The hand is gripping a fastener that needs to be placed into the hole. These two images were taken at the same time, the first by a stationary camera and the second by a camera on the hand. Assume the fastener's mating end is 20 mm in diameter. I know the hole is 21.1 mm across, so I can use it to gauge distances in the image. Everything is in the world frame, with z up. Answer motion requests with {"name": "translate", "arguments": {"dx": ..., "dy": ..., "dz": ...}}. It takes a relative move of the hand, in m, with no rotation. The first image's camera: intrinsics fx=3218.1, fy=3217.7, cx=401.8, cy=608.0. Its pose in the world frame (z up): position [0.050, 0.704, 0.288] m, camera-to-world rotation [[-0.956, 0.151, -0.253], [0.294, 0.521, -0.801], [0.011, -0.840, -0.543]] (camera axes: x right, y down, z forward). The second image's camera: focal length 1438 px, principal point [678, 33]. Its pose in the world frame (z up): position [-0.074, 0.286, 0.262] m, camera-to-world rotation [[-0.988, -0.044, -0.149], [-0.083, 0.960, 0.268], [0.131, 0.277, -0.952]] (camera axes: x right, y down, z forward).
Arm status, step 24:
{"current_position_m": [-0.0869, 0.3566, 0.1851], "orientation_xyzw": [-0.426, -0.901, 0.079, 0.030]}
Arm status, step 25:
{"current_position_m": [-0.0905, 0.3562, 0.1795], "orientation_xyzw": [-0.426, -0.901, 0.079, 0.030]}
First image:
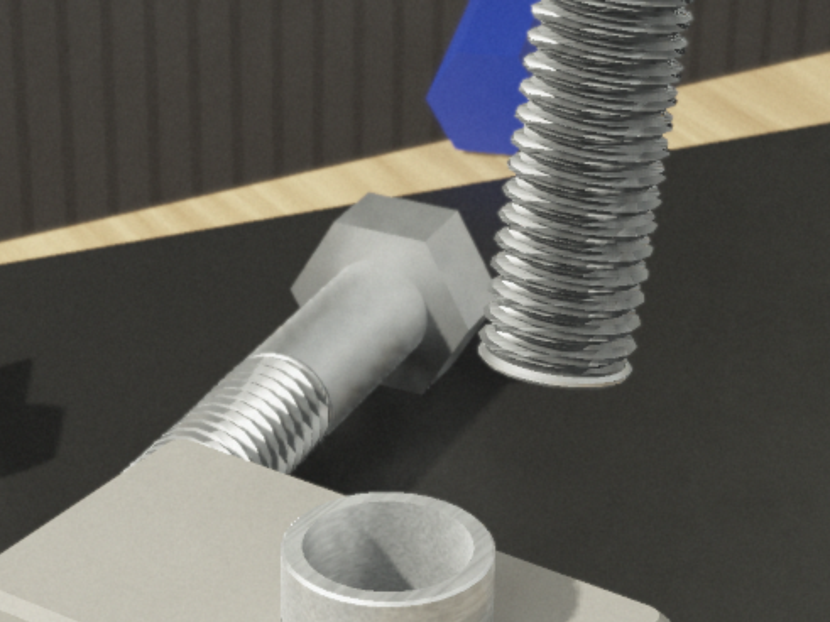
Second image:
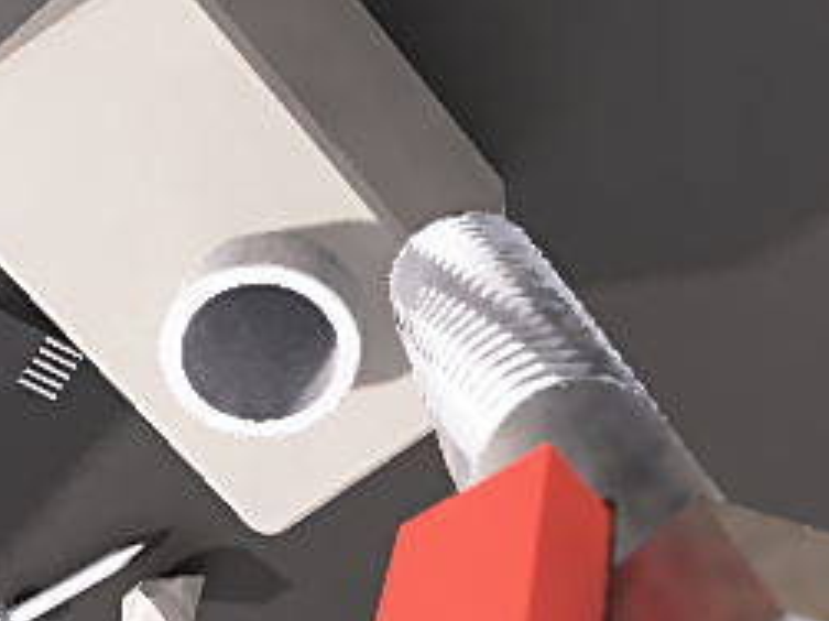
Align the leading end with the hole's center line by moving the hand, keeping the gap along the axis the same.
{"name": "translate", "arguments": {"dx": 0.0269, "dy": 0.0169, "dz": 0.0000}}
